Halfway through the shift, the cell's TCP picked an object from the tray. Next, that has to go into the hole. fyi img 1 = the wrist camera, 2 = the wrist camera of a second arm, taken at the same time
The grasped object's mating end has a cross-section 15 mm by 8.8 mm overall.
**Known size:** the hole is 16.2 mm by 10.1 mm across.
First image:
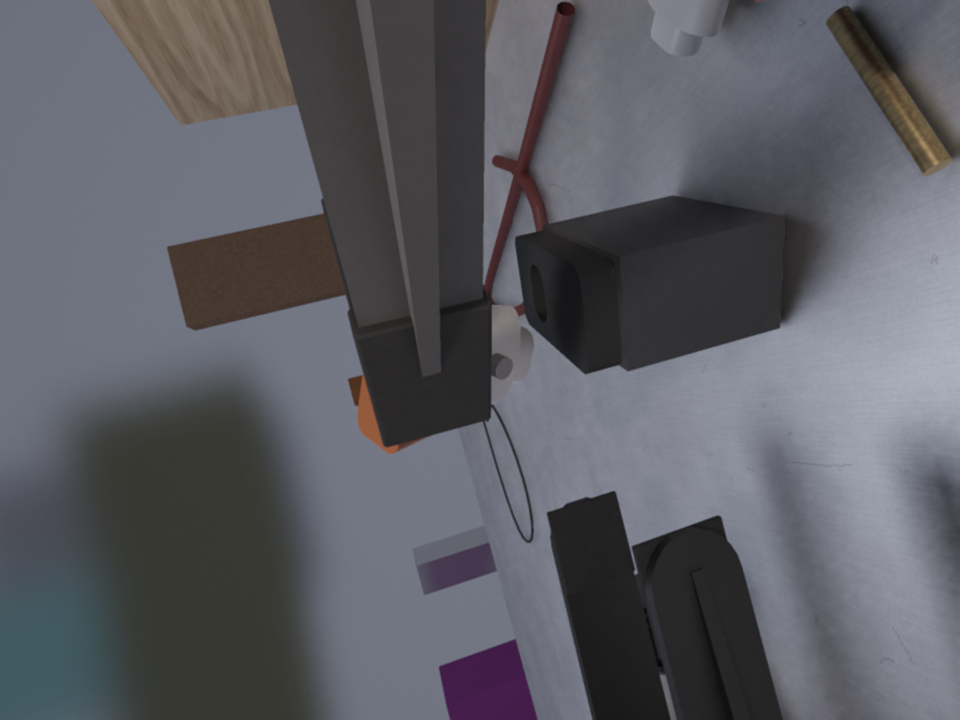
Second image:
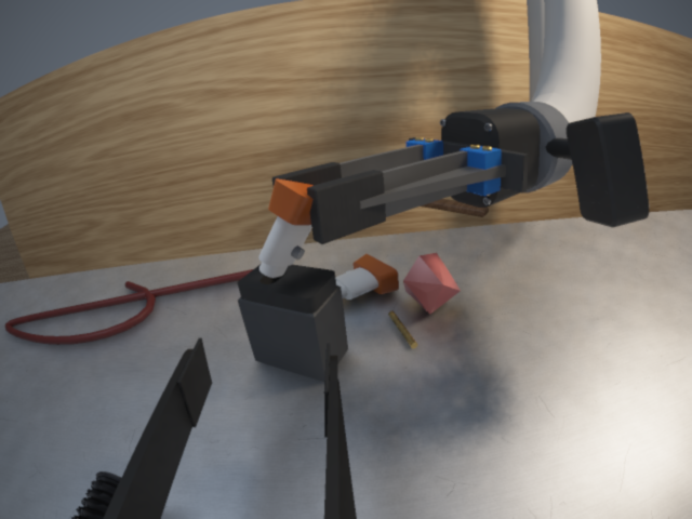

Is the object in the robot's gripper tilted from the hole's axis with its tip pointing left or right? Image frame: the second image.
left
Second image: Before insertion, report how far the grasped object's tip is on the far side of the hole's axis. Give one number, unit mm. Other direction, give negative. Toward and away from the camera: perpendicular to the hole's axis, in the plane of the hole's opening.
-15.0
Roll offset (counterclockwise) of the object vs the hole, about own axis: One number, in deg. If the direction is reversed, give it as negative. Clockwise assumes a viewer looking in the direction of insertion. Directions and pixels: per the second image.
-1
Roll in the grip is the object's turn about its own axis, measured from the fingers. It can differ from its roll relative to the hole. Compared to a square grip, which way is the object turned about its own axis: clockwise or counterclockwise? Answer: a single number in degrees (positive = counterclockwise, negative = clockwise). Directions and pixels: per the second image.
+31
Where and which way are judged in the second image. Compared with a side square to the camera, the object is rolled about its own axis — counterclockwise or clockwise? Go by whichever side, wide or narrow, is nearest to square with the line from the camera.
clockwise
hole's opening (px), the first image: [538, 293]
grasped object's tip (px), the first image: [519, 354]
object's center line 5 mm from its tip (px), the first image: [506, 355]
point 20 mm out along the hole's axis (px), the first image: [467, 311]
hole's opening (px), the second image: [273, 276]
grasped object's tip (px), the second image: [271, 271]
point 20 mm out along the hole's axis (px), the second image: [265, 240]
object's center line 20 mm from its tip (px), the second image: [289, 233]
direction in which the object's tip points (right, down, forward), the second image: [-0.46, 0.84, 0.29]
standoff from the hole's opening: 10.3 mm
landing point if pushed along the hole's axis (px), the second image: [275, 290]
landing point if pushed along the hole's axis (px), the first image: [556, 344]
